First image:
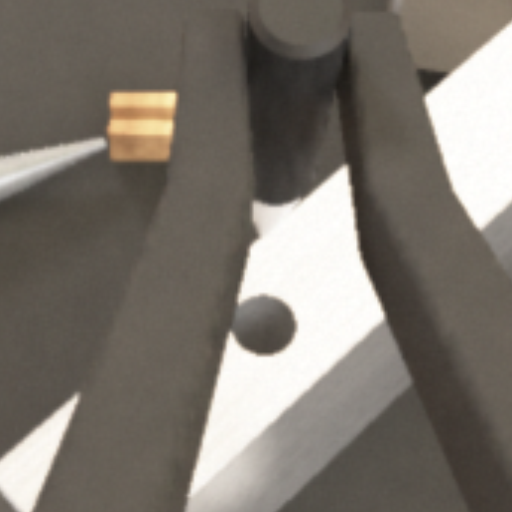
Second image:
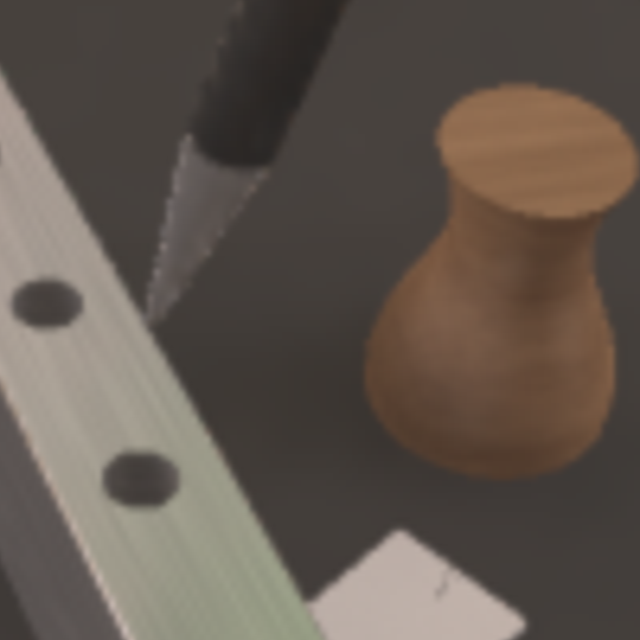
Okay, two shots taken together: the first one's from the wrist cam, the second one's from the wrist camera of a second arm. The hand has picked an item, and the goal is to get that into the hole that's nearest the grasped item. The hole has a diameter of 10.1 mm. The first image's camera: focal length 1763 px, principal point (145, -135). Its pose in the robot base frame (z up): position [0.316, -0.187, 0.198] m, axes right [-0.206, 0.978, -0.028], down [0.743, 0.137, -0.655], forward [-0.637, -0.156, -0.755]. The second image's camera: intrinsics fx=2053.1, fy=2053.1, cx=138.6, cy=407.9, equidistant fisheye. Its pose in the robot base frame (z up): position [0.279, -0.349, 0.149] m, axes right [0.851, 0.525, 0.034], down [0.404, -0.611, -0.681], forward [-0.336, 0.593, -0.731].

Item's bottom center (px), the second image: (152, 318)
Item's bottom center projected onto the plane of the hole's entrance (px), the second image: (143, 483)
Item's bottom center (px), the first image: (264, 230)
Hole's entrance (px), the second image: (141, 479)
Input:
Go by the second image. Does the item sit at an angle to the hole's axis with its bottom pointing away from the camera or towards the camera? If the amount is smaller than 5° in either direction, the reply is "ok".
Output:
ok
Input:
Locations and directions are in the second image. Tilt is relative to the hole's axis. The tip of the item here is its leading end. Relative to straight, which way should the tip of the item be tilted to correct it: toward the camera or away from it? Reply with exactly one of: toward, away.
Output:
toward
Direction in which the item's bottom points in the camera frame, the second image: [-0.27, 0.60, 0.75]
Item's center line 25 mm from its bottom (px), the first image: (273, 177)
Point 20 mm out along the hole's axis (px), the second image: (146, 368)
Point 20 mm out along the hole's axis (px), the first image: (266, 259)
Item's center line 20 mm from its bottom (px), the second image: (204, 202)
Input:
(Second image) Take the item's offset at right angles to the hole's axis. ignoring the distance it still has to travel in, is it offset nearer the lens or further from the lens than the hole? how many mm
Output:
nearer the lens, 0.7 mm
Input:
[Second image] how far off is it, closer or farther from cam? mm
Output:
closer, 0.7 mm
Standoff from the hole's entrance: 29.1 mm
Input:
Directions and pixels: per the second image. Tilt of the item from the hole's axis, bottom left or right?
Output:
Left
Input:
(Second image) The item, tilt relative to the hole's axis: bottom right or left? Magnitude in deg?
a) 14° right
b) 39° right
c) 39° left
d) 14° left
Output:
d
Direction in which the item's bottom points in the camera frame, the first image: [0.02, 0.44, 0.90]
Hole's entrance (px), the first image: (263, 324)
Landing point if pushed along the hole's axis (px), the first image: (260, 328)
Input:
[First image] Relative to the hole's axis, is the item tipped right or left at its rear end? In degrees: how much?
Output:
2° right
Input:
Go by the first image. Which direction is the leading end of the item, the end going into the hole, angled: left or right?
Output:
left
